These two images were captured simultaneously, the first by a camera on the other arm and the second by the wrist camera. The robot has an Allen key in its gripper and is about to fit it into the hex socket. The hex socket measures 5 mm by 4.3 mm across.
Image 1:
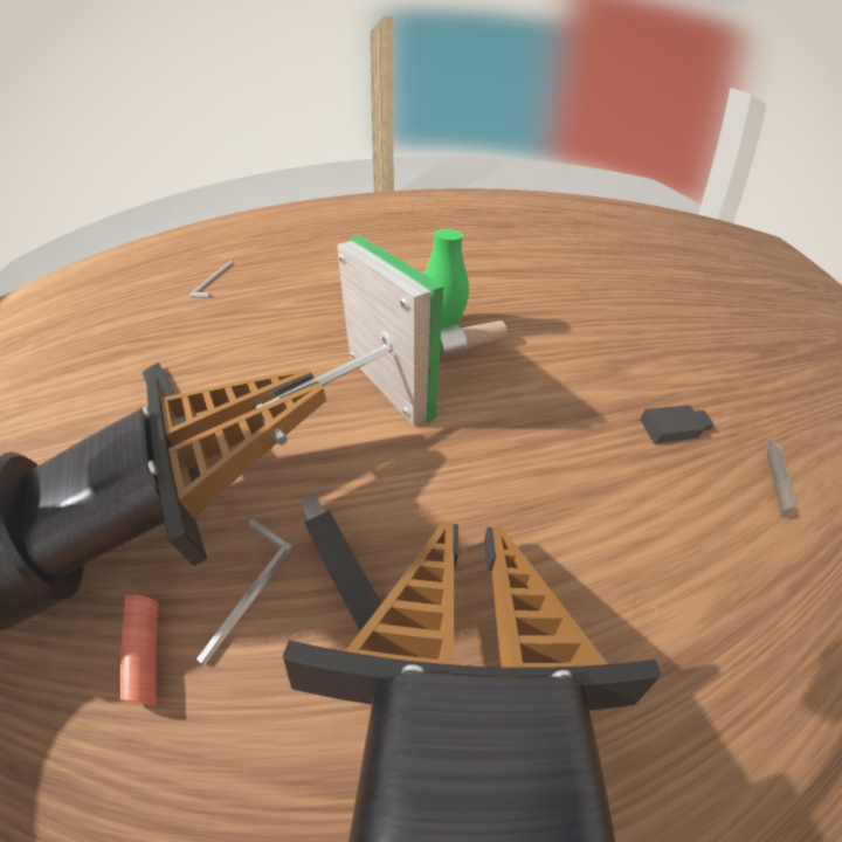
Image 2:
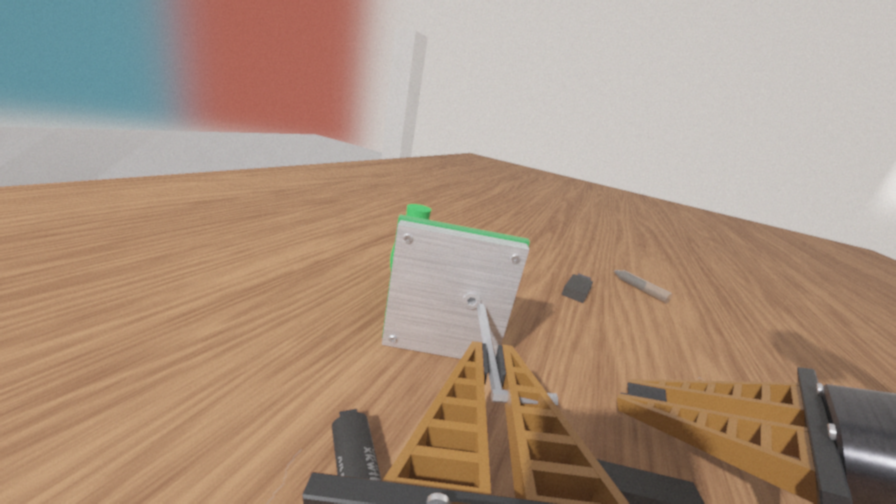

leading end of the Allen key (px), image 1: (384, 350)
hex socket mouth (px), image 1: (384, 342)
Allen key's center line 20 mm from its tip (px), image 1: (345, 369)
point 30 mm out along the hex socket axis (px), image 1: (324, 367)
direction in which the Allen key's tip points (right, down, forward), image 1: [0.78, -0.46, 0.43]
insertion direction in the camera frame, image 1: [0.81, -0.43, 0.40]
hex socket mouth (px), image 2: (471, 301)
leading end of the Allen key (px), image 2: (480, 306)
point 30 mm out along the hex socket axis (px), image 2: (473, 336)
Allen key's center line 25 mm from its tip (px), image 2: (486, 336)
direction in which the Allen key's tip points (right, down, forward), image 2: [-0.01, -0.38, 0.92]
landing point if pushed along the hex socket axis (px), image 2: (480, 303)
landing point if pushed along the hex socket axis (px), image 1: (390, 348)
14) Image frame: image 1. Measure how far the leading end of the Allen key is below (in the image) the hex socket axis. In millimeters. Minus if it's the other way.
+4
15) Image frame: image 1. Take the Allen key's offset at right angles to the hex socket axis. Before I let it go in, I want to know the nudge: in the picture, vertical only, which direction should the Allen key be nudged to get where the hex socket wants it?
Up
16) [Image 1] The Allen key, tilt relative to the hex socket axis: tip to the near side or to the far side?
far side
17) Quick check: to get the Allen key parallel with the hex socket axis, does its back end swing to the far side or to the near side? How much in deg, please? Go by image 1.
far side, 2°
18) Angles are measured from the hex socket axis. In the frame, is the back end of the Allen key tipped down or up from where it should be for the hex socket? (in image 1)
down
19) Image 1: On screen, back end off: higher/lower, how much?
Lower, 2°
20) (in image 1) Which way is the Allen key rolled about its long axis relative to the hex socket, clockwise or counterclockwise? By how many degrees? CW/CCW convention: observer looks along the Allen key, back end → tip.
Unclear from this view: somewhere between 4° clockwise and 25° counterclockwise. A closer look or another angle would help.
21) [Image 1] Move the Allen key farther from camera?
Yes
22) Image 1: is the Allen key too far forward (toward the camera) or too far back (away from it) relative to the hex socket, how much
too far forward, 3 mm
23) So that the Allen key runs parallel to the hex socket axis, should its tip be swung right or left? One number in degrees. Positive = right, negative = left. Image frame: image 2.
+3
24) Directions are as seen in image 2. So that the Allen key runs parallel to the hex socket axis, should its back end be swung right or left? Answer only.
left
